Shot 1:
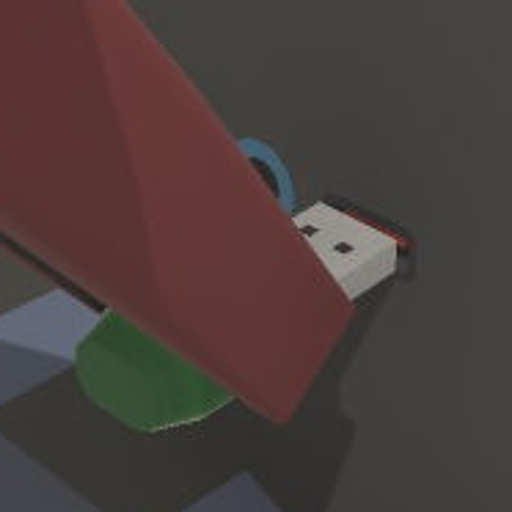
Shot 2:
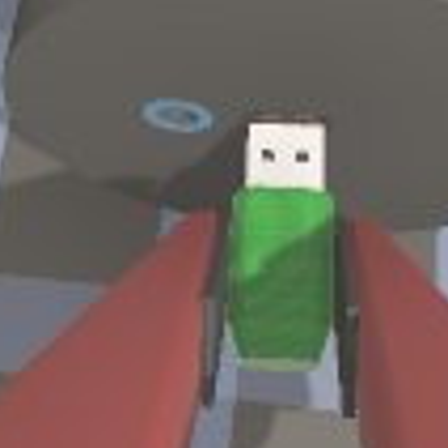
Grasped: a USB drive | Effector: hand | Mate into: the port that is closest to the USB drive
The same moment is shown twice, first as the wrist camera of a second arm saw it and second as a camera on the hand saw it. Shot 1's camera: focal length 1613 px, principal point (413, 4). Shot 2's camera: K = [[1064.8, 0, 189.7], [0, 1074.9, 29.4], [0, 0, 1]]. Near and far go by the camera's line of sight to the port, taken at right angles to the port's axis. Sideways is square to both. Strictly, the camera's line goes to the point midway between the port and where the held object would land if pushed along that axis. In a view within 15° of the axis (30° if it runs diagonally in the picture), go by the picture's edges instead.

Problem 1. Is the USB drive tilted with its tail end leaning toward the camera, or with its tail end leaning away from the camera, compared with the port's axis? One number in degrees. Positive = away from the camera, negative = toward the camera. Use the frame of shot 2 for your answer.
0

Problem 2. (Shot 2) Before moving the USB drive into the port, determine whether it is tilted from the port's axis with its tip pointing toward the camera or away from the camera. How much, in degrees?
0°

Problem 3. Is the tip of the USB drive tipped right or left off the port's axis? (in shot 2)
Left

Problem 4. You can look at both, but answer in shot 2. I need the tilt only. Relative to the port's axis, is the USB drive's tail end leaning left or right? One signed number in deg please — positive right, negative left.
+3

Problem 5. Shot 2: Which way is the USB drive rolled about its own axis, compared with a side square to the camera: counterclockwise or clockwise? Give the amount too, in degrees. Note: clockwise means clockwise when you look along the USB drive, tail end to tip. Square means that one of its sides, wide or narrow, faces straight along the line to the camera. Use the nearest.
0°

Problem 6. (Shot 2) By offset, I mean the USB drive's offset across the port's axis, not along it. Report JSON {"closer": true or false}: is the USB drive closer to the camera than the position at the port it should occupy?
{"closer": true}

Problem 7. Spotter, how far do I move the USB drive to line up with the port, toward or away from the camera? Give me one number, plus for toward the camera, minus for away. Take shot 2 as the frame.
-0.7 mm
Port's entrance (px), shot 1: (369, 237)
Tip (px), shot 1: (357, 235)
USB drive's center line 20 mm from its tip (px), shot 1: (237, 310)
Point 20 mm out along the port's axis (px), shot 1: (244, 308)
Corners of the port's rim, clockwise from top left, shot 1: (331, 200), (408, 238), (408, 275), (331, 236)
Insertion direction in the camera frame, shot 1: [0.66, -0.29, 0.69]
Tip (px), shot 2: (285, 129)
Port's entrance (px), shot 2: (288, 122)
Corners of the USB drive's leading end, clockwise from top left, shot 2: (249, 122), (323, 125), (322, 136), (249, 133)
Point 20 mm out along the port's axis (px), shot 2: (279, 240)
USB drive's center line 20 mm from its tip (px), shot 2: (282, 248)
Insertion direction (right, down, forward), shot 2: [0.12, -0.87, 0.49]
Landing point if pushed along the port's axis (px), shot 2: (286, 120)
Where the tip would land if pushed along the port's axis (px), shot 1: (366, 230)

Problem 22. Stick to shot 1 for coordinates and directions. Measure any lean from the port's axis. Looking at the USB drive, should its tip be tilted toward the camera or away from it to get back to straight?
toward

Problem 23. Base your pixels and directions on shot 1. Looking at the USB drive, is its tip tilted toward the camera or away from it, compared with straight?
away
